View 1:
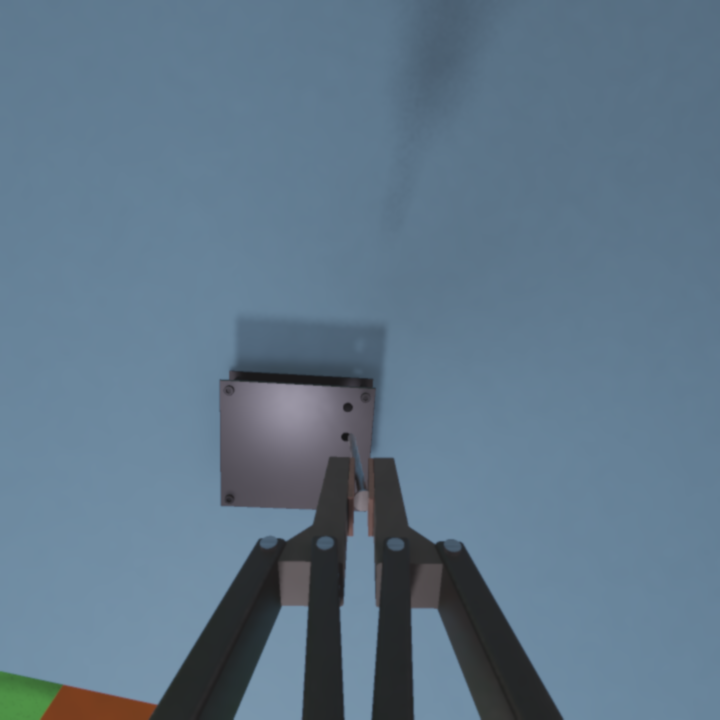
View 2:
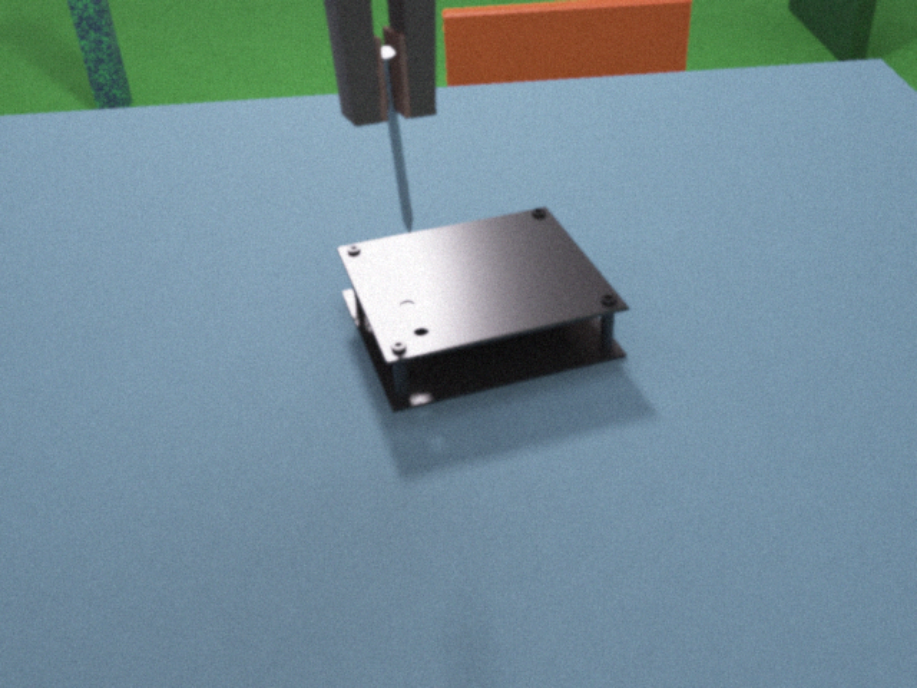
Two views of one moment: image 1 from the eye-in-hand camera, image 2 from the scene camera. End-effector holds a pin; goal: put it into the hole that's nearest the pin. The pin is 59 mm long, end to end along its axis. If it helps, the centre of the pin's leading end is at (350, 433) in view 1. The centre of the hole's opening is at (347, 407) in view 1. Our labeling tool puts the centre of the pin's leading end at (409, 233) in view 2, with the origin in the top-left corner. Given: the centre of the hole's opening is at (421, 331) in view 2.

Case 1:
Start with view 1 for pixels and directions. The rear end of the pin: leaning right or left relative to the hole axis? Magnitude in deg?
3 degrees right
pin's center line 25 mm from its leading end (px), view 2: (399, 162)
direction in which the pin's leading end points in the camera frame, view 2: [0.10, 0.79, 0.61]
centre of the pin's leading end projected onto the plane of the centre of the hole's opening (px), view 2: (418, 332)
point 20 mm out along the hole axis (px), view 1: (348, 419)
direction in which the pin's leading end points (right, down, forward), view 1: [-0.10, -0.23, 0.97]
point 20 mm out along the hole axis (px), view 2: (416, 282)
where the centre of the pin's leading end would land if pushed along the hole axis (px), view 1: (349, 407)

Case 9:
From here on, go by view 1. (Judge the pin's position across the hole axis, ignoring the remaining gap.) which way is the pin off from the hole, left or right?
right
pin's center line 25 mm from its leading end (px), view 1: (355, 456)
